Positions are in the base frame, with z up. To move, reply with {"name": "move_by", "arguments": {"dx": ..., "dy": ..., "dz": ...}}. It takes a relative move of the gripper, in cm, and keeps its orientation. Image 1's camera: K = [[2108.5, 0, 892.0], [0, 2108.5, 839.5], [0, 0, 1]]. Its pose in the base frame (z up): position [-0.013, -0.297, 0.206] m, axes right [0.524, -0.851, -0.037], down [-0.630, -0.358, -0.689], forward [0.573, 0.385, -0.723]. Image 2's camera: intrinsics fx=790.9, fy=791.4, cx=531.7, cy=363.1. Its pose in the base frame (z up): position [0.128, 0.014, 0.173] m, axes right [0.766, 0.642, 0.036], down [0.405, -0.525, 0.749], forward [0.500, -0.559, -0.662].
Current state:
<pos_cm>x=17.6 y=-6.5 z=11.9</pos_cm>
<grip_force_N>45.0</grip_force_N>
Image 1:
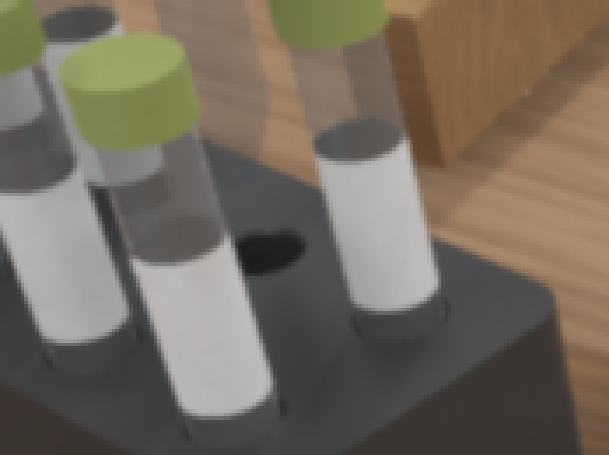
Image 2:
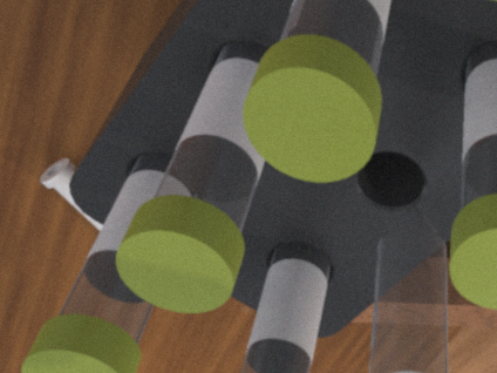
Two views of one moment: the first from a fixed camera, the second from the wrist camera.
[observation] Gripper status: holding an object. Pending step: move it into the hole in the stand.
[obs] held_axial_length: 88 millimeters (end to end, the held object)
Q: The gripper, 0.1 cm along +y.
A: {"name": "move_by", "arguments": {"dx": 0.0, "dy": 0.1, "dz": 0.0}}
